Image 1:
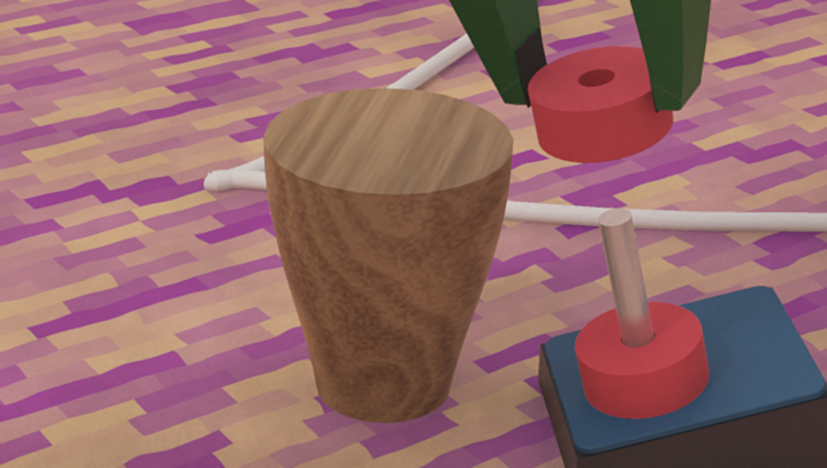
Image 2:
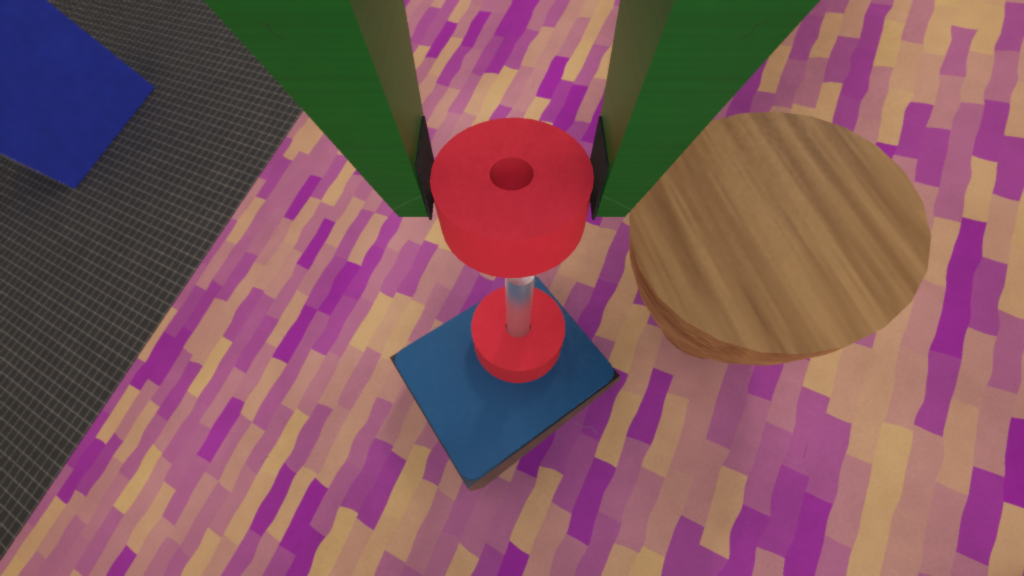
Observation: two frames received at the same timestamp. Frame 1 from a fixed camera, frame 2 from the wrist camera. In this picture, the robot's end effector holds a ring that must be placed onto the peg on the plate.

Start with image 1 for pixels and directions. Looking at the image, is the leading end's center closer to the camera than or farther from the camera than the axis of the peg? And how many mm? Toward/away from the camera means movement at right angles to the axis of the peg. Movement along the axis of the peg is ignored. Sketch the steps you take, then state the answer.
Image 1: leading end at (605, 129), peg at (614, 217)
Image 2: leading end at (512, 216), peg at (519, 272)
Let g be the gap along the axis, d the offset away from image 1's camera, and s the offset to the right in image 1
s ≈ 1.9 mm
In image 1 it looks 22.5 mm out along the axis: 0.87 g + 0.5 d = 22.5
In image 2 it looks 13.4 mm out along the axis: 0.51 g - 0.74 d - 0.43 s = 13.4
Solving: g = 26.4 mm, d = -1.0 mm
Answer: closer, 1.0 mm
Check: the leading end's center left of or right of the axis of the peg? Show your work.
Leading end at (605, 129), peg at (614, 217)
Gap along the axis ≈ 26.5 mm
Pushed straight on, it lands at (622, 217)
Its miss has a component of 7.3 px right
Scale that way ≈ 3.83 px/mm
Offset = 7.3 / 3.83 = 1.9 mm
Answer: right
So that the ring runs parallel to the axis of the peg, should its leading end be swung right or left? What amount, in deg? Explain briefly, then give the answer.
Leading end at (605, 129)
10 mm back along its center line: (599, 94)
If it were straight, that would be at (598, 94)
The difference has a component of 0.5 px right
At about 3.99 px/mm, that's 0.5 / 3.99 = 0.1 mm
Its tail end leans asin(0.1 / 10) = 1° that way, so its leading end points left
Answer: right, 1°
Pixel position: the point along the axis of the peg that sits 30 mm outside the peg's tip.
(595, 116)
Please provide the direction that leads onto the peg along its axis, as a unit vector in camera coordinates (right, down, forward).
[0.22, 0.85, 0.48]
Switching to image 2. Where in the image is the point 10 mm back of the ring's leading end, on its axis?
(512, 188)
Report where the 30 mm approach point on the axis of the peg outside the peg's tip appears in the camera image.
(521, 207)
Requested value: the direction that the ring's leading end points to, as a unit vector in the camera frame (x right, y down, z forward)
[0.02, 0.49, 0.87]
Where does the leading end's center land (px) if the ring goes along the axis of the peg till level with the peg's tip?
(512, 272)
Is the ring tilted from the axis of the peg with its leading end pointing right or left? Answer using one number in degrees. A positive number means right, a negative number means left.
1
